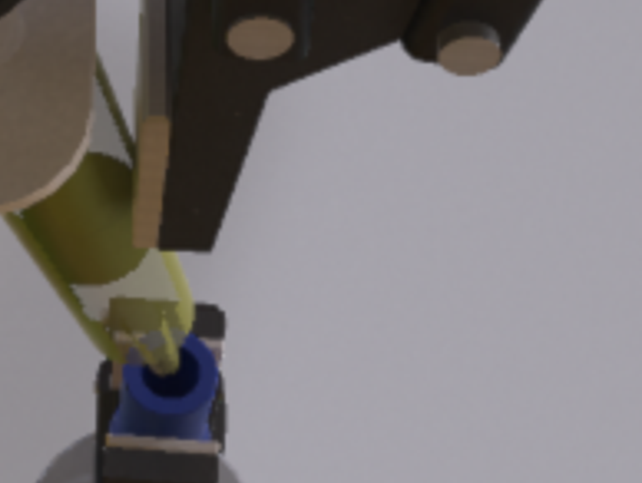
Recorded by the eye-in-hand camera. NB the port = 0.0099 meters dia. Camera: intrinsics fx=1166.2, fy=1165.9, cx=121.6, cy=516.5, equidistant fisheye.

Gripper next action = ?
Tilt the held syringe's rear end 11° to the right and 9° away from the viewer, pivoting on its tip. Shift the held syringe 0.0033 m away from the viewer. Then push it straight in.
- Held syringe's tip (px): (163, 359)
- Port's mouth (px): (170, 371)
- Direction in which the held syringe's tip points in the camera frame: [0.18, 0.15, 0.97]
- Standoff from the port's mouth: 0.0118 m
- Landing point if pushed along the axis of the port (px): (159, 388)
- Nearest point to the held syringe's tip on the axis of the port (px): (175, 342)
